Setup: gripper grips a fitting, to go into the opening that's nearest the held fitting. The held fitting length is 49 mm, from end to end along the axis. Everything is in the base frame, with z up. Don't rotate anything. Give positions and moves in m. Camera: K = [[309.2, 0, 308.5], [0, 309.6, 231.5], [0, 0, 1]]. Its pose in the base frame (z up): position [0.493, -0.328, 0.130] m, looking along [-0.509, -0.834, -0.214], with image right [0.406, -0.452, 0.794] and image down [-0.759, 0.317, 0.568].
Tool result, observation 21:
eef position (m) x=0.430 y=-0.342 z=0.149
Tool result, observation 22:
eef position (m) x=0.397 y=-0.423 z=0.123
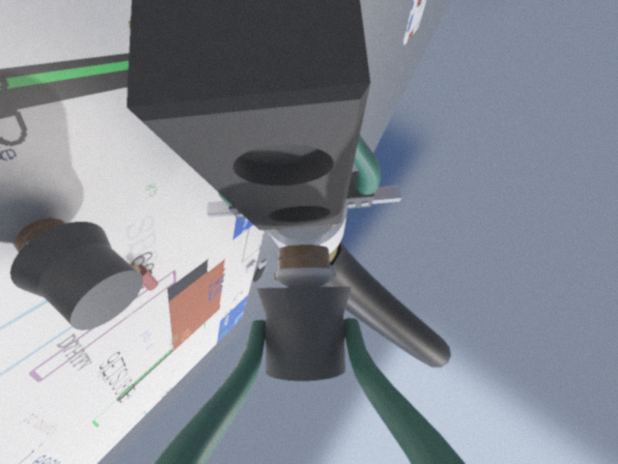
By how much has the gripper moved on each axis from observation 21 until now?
x=-0.033 y=-0.081 z=-0.026
